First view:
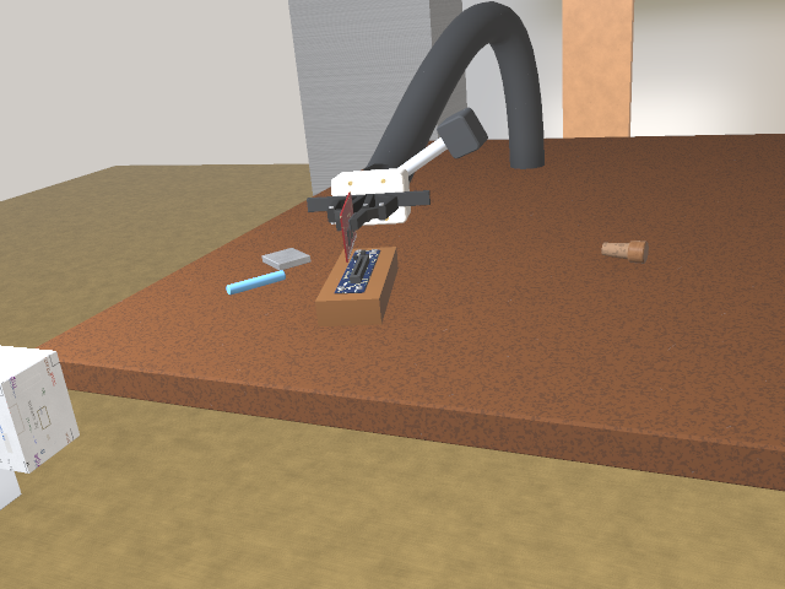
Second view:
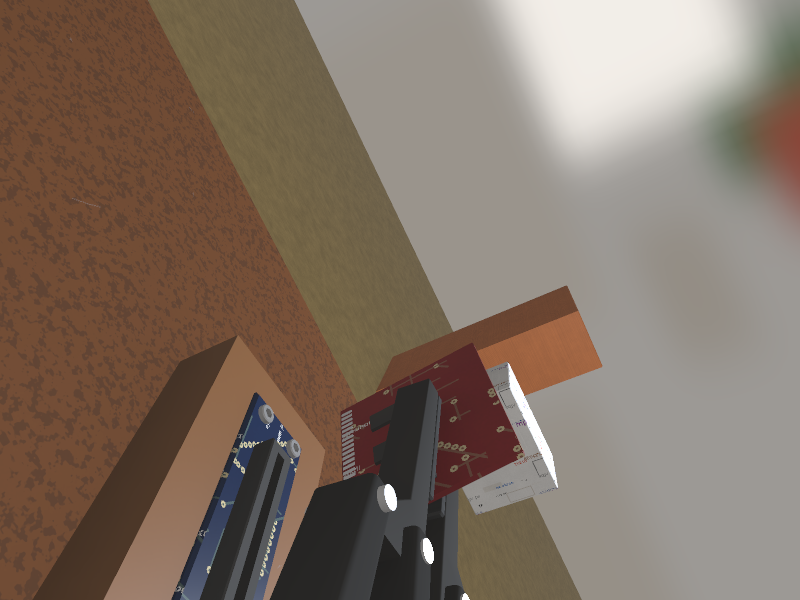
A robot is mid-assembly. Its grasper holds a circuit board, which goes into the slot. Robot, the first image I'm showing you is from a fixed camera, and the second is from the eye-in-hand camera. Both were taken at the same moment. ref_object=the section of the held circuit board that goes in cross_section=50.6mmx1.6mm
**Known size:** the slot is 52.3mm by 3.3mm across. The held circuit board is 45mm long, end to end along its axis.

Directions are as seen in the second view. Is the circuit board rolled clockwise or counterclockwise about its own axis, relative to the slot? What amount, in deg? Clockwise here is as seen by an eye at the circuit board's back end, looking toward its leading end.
clockwise, 1°
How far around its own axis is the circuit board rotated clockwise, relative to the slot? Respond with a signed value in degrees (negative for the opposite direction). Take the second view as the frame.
1
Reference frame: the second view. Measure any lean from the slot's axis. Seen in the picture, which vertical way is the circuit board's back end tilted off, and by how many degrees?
Up, 7°
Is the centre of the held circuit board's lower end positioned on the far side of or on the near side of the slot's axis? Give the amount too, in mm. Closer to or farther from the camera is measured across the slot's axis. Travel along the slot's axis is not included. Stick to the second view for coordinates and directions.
far side, 13 mm
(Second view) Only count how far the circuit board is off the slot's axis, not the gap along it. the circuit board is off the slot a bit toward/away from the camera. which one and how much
away, 13 mm
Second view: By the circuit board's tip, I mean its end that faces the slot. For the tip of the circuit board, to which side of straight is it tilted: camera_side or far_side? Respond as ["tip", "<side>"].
["tip", "camera_side"]
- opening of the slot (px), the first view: x=359, y=265
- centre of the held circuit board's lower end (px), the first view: x=351, y=249
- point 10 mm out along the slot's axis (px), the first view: x=358, y=254
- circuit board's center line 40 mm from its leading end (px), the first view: x=346, y=208
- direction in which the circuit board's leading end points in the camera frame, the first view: [0.09, 0.85, 0.51]
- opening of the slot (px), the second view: x=259, y=530
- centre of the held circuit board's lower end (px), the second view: x=343, y=468
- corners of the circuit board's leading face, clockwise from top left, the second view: x=340, y=412, x=342, y=416, x=347, y=542, x=343, y=538
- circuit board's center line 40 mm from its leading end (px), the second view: x=477, y=399
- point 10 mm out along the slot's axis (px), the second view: x=293, y=518
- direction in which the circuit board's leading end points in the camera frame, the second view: [-0.87, 0.47, 0.11]
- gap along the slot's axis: 21 mm
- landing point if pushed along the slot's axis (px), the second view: x=278, y=492
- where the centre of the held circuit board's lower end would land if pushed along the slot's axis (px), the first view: x=354, y=270
